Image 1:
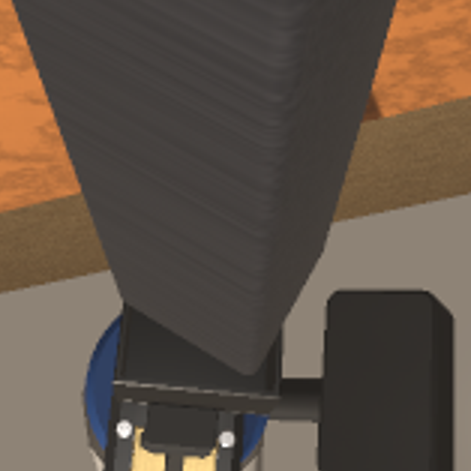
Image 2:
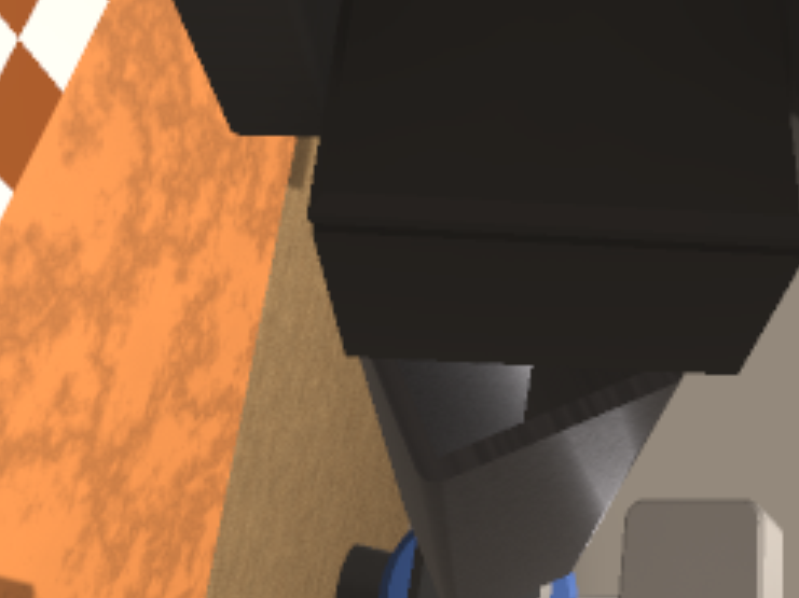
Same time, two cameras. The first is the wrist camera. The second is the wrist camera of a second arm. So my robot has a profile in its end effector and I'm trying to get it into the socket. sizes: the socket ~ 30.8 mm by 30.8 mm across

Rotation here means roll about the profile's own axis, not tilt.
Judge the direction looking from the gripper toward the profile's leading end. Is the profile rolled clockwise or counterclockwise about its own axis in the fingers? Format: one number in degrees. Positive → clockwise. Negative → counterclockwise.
31
